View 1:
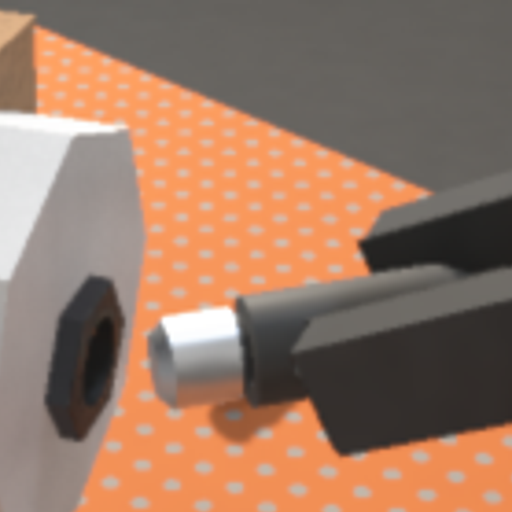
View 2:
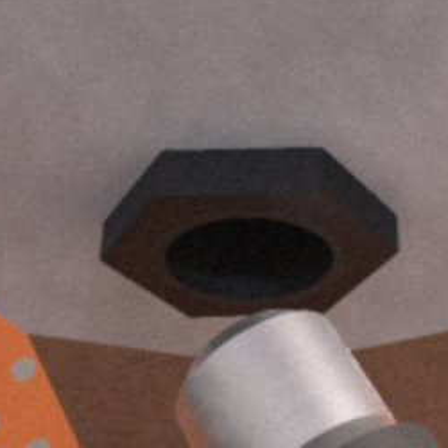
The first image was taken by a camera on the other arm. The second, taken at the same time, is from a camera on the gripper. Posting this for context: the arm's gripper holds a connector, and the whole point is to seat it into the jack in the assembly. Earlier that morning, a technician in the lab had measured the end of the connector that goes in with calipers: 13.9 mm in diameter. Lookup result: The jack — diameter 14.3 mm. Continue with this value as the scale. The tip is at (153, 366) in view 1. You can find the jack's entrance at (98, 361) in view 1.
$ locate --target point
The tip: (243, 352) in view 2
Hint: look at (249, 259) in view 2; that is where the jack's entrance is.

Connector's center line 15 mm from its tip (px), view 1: (252, 351)
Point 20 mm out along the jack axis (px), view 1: (226, 387)
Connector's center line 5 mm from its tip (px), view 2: (273, 402)
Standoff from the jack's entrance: 8.8 mm
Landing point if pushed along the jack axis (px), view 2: (246, 253)
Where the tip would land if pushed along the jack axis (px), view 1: (98, 356)

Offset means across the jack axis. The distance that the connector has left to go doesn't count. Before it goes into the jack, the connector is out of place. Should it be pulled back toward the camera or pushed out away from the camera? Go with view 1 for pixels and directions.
Pushed out

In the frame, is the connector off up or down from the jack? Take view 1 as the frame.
up

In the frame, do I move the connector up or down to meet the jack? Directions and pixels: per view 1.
down

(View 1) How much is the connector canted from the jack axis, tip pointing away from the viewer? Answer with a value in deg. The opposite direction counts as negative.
-22.8

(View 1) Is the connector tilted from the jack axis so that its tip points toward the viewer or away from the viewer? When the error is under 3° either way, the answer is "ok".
Toward

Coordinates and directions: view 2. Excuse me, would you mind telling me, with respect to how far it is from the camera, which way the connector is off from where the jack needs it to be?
Too near the camera

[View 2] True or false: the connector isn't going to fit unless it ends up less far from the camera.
False
